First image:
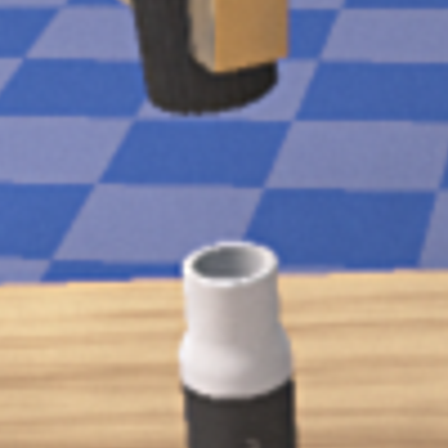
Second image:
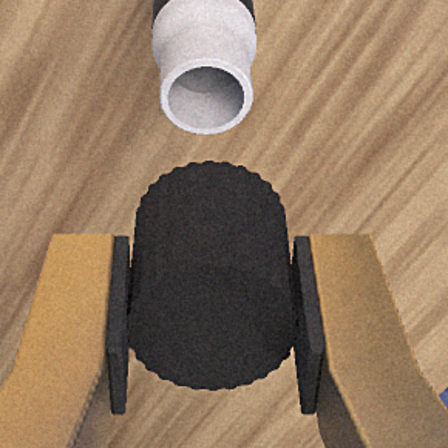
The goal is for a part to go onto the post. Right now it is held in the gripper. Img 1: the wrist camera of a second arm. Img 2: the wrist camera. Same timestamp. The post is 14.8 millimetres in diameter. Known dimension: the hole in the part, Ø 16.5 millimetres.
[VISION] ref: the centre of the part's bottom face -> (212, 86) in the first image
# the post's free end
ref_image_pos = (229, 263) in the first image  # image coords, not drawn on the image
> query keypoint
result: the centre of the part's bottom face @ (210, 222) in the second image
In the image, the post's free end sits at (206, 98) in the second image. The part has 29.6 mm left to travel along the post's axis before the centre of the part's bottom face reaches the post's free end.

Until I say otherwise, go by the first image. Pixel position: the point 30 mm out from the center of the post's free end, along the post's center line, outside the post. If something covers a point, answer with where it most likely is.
(217, 82)
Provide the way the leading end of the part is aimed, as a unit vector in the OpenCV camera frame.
[0.14, 0.83, 0.55]
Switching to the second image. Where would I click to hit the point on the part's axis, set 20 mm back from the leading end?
(211, 328)
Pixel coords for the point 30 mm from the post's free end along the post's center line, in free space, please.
(210, 228)
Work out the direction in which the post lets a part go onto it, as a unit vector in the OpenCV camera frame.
[0.00, -0.62, 0.78]
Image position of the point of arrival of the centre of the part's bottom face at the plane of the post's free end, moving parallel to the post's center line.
(206, 94)
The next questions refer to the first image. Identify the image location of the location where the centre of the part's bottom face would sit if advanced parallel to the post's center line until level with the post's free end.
(225, 264)
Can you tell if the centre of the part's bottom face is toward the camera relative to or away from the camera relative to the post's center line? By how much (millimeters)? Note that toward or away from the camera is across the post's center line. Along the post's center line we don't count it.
toward, 0.2 mm
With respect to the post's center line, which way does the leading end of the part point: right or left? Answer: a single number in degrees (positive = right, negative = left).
4
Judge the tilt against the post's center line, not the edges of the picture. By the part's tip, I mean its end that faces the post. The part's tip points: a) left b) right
b
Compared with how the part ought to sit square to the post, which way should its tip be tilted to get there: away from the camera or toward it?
Toward it
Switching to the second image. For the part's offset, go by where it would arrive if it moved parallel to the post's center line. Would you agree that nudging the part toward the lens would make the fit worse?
Yes
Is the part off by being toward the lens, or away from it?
Toward the lens, 0.7 mm.
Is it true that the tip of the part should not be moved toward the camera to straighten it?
No
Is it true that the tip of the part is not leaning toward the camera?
Yes
